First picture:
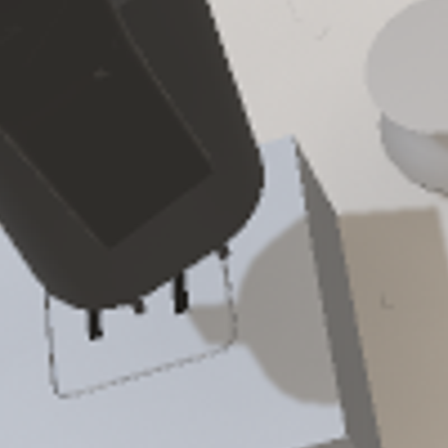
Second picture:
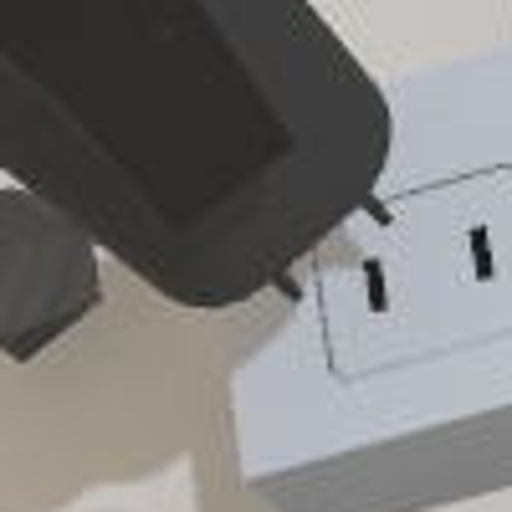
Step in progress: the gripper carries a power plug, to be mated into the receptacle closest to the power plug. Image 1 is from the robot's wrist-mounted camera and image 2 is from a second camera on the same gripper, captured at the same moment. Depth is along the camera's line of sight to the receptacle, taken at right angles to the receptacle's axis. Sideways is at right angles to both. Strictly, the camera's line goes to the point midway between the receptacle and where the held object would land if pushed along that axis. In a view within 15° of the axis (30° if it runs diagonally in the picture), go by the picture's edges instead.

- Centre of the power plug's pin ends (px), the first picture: [173, 269]
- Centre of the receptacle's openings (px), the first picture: [136, 303]
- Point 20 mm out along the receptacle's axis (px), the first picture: [74, 233]
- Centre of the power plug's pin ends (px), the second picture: [332, 245]
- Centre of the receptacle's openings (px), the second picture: [428, 269]
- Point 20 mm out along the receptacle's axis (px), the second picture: [373, 183]
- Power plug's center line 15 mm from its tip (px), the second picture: [269, 184]
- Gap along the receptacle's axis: 8.2 mm
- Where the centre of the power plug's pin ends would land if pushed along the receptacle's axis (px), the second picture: [356, 277]
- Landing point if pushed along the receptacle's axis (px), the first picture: [195, 297]

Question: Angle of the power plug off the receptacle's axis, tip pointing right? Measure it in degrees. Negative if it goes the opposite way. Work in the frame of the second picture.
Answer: 6

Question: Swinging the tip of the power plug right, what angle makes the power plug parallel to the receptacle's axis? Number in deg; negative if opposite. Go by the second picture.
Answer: -6

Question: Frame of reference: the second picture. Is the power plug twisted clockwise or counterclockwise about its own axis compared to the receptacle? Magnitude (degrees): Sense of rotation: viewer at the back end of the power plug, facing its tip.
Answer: Counterclockwise, 23°

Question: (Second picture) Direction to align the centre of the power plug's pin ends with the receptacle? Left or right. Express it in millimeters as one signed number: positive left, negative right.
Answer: -7.2

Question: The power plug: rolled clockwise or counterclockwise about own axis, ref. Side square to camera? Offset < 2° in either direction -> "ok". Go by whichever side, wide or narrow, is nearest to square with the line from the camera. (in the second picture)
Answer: Clockwise
